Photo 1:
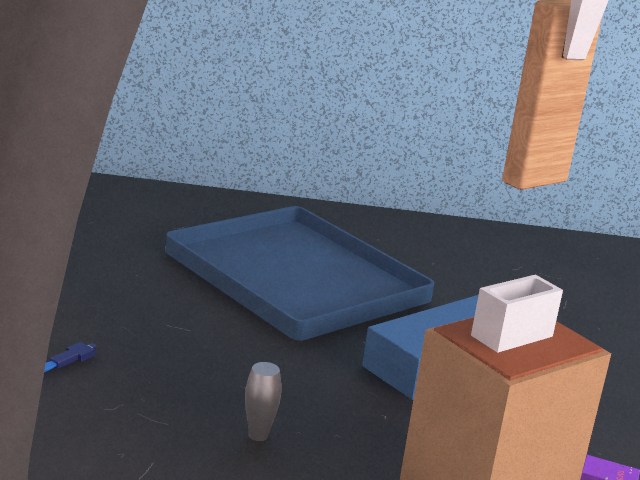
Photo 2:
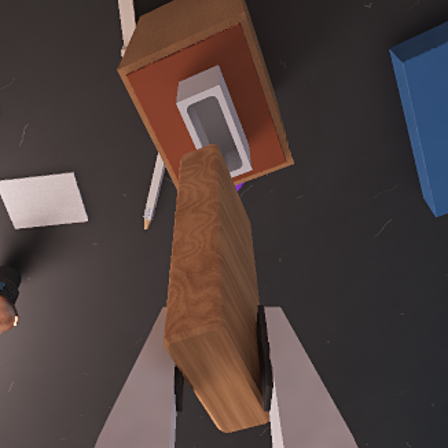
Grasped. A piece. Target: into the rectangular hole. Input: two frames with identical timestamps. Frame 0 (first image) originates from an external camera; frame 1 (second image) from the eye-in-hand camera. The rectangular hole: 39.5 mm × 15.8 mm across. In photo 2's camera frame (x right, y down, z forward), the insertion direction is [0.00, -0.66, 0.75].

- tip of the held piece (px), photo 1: (534, 181)
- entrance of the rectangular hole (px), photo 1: (521, 289)
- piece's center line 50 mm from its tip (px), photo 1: (552, 94)
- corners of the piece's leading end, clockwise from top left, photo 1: (502, 181), (548, 173), (565, 181), (519, 190)
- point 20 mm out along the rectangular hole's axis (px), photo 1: (528, 257)
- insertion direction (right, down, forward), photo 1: [-0.12, 0.91, 0.39]
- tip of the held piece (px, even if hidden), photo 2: (216, 192)
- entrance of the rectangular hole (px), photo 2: (215, 138)
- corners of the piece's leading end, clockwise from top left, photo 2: (182, 157), (214, 144), (248, 224), (218, 234)
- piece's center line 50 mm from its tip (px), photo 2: (218, 268)
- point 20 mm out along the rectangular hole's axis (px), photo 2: (216, 155)
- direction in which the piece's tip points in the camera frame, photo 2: [0.00, -0.66, 0.76]
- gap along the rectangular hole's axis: 66.0 mm
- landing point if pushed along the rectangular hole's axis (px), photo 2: (215, 126)
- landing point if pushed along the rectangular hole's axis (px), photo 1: (512, 289)
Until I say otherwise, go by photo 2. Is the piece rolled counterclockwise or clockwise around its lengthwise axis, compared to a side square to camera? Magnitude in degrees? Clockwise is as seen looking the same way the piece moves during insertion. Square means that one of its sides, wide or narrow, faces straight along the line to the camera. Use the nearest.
counterclockwise, 20.6°
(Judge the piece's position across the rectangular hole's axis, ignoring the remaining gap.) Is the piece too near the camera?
Yes
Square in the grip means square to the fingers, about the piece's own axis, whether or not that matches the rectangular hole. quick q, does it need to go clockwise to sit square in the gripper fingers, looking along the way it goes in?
yes
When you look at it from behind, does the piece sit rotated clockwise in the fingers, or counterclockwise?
counterclockwise
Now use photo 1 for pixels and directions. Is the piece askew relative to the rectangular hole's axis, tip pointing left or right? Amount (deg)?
right, 0.1°
